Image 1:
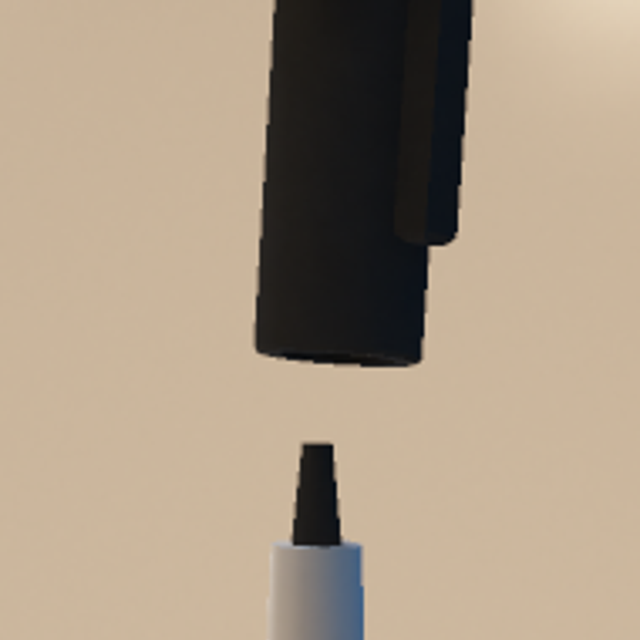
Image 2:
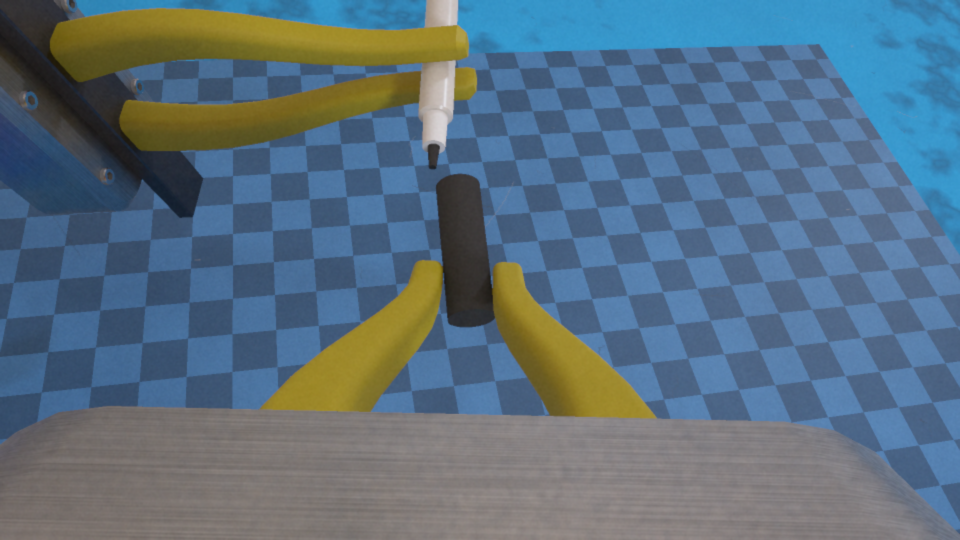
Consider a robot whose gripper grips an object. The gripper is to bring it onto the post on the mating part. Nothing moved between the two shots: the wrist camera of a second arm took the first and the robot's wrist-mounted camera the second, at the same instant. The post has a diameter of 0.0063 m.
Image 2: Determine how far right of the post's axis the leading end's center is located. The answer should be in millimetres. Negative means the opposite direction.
6
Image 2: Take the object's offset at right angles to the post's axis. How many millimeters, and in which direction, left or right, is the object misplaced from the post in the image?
6 mm, right
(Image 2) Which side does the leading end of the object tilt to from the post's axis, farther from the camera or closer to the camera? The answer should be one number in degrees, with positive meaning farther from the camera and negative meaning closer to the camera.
-2
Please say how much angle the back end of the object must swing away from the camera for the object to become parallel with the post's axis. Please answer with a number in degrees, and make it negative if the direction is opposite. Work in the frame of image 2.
-2
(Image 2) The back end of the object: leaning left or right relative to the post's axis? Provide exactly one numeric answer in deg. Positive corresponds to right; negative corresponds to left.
7
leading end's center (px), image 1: (337, 358)
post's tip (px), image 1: (317, 443)
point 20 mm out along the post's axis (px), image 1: (320, 104)
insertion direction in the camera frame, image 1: [-0.02, 0.97, 0.25]
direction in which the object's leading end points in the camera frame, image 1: [-0.07, 0.99, 0.13]
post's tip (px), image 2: (432, 167)
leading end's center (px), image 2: (457, 185)
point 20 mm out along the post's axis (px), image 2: (428, 237)
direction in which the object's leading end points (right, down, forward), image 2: [-0.10, -0.90, 0.43]
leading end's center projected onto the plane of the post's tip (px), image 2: (458, 168)
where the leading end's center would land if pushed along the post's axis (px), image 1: (336, 438)
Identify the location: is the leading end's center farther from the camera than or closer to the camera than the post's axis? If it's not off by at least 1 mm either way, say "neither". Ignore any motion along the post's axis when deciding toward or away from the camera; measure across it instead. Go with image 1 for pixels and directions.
farther
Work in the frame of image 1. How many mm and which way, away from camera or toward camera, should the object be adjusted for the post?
6 mm toward the camera.
